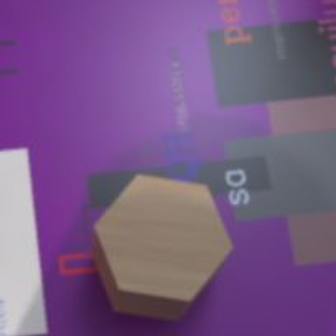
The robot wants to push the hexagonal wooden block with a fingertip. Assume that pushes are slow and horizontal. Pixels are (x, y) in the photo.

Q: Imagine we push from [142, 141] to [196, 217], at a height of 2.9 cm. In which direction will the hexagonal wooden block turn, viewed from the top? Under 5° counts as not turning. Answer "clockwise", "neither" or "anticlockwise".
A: clockwise
